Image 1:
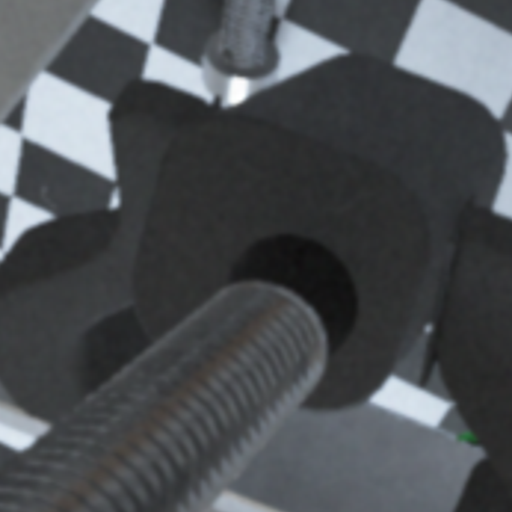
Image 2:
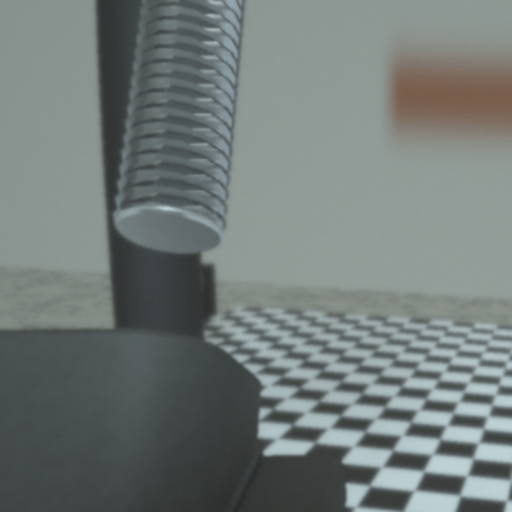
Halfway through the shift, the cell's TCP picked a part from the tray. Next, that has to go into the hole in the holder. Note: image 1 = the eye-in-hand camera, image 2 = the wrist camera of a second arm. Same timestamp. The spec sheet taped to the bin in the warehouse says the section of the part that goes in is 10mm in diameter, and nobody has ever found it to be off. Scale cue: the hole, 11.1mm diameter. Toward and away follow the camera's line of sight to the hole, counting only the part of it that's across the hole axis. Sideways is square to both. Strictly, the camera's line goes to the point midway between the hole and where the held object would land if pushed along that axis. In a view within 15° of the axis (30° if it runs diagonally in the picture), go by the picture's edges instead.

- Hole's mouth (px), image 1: (292, 299)
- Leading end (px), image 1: (264, 343)
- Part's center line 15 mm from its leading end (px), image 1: (182, 421)
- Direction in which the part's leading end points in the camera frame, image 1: [0.13, -0.30, 0.95]
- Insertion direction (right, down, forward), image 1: [0.13, -0.30, 0.95]
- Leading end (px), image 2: (170, 234)
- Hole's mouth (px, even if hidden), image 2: (130, 357)
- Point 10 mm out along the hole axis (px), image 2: (143, 251)
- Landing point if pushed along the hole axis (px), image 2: (156, 361)
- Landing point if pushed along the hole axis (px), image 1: (316, 293)
